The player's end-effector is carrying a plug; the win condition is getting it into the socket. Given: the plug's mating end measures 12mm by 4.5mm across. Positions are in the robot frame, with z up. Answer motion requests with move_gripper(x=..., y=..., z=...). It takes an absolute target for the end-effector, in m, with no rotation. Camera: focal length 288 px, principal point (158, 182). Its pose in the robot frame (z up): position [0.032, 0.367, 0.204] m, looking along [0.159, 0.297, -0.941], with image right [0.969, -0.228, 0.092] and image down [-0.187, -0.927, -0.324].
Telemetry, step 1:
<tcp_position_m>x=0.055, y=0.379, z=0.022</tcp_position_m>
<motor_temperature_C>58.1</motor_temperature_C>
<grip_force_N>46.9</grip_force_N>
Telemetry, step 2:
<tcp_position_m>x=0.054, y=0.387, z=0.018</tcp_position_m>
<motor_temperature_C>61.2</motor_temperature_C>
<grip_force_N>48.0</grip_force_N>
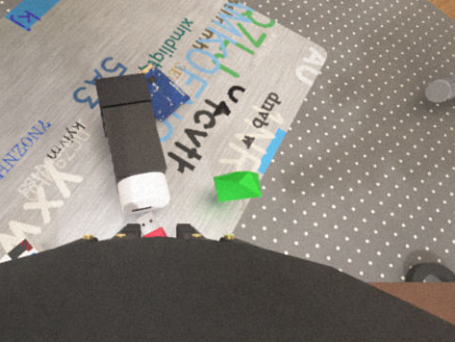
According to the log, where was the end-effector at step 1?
x=0.055, y=0.379, z=0.022

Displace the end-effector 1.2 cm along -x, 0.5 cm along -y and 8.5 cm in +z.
move_gripper(x=0.042, y=0.382, z=0.103)
